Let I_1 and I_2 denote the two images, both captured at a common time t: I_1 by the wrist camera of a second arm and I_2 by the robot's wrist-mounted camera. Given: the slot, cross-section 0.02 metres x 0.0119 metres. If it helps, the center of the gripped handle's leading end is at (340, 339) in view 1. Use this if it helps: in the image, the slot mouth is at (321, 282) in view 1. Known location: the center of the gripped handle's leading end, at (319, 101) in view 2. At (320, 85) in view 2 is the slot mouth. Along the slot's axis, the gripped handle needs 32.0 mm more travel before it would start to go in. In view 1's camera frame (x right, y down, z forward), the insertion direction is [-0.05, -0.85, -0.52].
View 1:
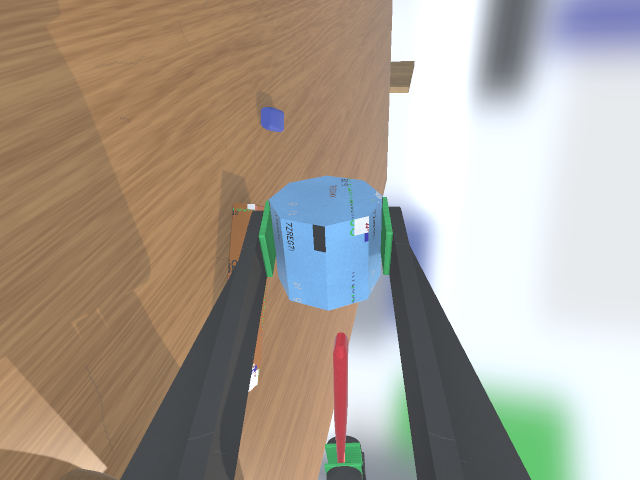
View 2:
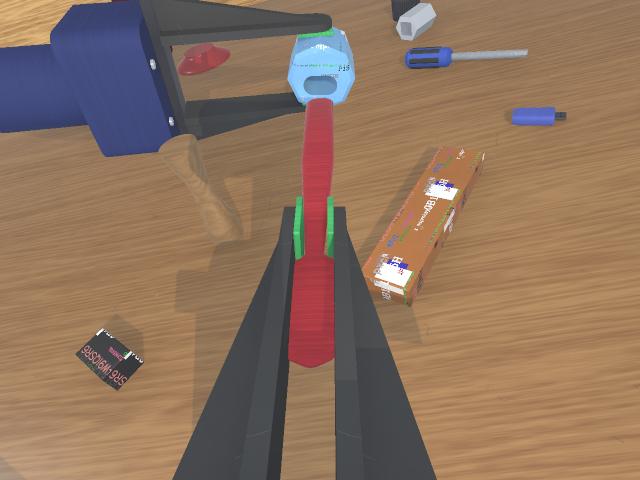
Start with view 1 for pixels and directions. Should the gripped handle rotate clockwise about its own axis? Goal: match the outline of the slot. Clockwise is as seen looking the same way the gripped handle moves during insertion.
yes
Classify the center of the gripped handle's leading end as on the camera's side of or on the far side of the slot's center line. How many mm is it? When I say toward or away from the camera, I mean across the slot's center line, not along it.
far side, 0.1 mm
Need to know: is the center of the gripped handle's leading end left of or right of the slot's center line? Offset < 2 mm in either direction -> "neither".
right
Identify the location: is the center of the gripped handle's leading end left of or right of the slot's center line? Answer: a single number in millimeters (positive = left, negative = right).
-6.8
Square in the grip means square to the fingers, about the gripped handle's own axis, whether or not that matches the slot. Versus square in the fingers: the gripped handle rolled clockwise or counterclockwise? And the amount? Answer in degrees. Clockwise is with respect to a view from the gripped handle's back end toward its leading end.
counterclockwise, 5°
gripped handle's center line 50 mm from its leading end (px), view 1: (341, 411)
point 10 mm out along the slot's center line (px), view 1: (322, 301)
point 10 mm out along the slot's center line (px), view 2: (320, 93)
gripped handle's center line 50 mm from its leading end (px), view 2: (317, 158)
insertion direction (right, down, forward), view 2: [0.02, -0.73, 0.69]
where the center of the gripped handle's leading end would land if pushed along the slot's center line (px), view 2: (320, 74)
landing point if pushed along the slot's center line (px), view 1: (338, 281)
